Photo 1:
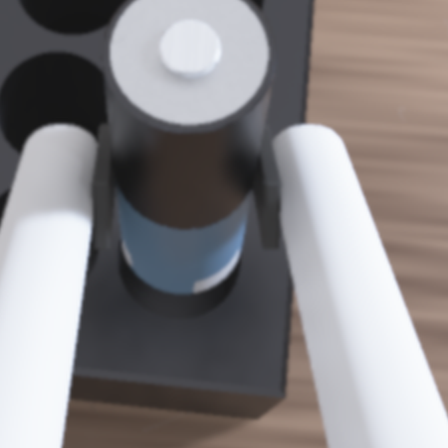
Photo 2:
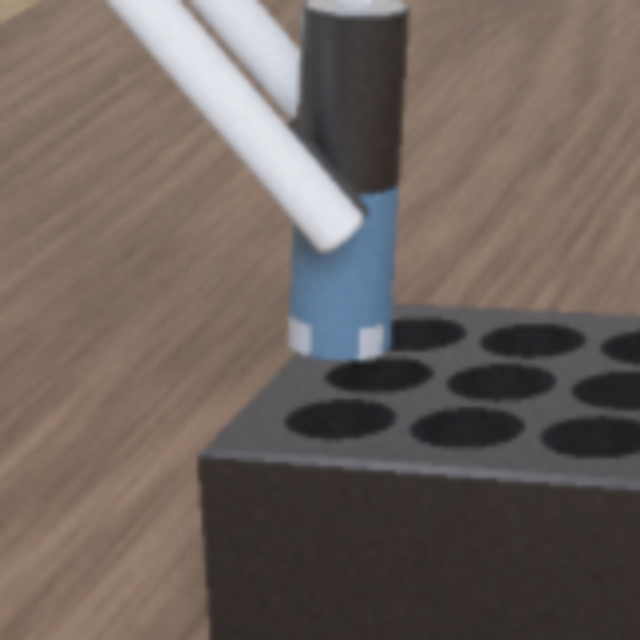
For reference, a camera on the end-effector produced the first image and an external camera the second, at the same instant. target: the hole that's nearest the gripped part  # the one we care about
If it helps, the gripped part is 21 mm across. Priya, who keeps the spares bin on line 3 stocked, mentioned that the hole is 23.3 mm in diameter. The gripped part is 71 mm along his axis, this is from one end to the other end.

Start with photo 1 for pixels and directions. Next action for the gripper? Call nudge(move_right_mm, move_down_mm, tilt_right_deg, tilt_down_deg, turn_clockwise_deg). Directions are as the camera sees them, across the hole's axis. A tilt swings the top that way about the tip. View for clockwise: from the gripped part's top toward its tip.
nudge(0.0, 0.3, 1, 5, 0)
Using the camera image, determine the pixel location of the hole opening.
[179, 257]
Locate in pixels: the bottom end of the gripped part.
[182, 235]
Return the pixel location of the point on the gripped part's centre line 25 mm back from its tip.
[184, 184]
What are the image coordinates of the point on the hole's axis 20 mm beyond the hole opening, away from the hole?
[182, 232]
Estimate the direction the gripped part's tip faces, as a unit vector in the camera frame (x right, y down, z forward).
[0.00, 0.38, 0.92]
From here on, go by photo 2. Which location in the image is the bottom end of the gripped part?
[338, 344]
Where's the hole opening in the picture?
[340, 419]
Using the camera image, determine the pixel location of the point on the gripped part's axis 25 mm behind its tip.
[344, 226]
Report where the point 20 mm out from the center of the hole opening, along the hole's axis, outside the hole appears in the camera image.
[335, 327]
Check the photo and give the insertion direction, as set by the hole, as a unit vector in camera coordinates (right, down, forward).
[0.09, 0.93, 0.36]
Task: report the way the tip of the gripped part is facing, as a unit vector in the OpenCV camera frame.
[-0.01, 0.93, 0.37]
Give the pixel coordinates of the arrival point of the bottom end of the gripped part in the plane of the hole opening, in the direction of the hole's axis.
[342, 419]
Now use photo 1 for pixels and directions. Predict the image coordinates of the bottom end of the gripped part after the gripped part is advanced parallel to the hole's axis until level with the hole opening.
[179, 255]
